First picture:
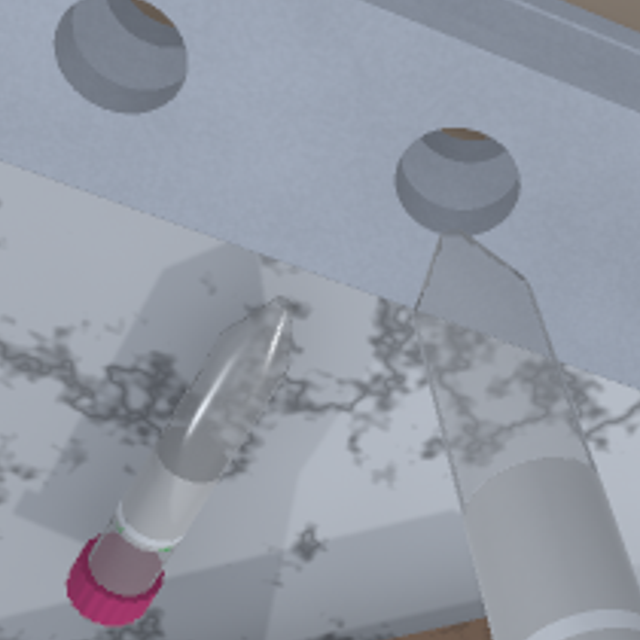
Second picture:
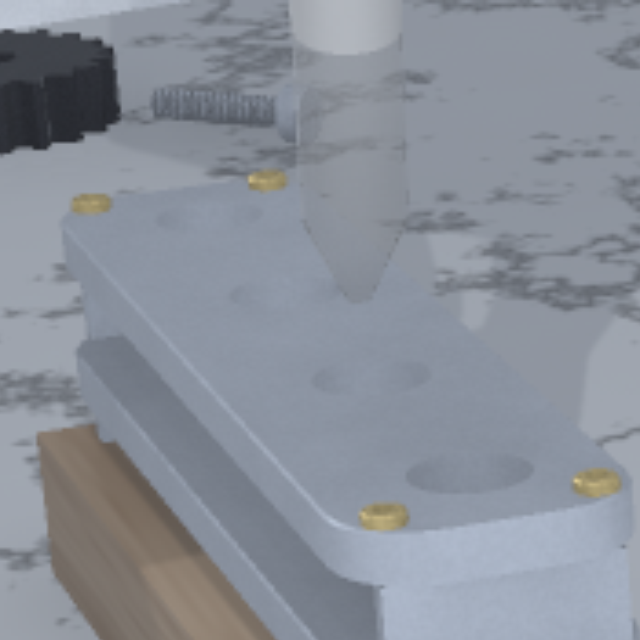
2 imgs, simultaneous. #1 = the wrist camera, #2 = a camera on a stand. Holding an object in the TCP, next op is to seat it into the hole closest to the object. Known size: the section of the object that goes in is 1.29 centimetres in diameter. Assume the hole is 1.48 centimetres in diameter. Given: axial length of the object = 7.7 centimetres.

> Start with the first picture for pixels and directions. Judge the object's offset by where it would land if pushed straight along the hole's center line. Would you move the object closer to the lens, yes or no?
Yes
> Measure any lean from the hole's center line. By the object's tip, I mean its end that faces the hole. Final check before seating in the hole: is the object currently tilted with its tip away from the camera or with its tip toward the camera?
It is tilted with its tip 7.0° toward the camera.
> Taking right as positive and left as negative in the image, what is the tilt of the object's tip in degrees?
-16.5°
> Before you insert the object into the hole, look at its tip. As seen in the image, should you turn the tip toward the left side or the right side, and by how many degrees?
The right side, 16.5 degrees
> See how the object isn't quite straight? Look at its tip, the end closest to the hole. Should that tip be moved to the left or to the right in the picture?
Right
